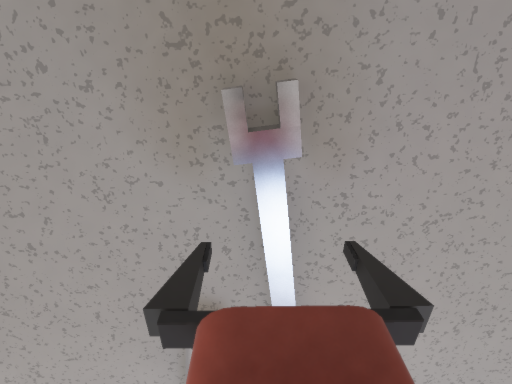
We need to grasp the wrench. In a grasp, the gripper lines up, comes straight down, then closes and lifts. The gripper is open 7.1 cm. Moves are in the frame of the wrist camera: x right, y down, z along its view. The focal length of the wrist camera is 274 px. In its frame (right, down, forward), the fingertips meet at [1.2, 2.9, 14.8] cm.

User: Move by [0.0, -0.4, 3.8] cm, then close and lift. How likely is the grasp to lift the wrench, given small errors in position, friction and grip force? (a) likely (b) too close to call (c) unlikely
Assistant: a

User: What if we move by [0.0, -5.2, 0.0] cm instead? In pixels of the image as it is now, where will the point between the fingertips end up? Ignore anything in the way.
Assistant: [277, 150]
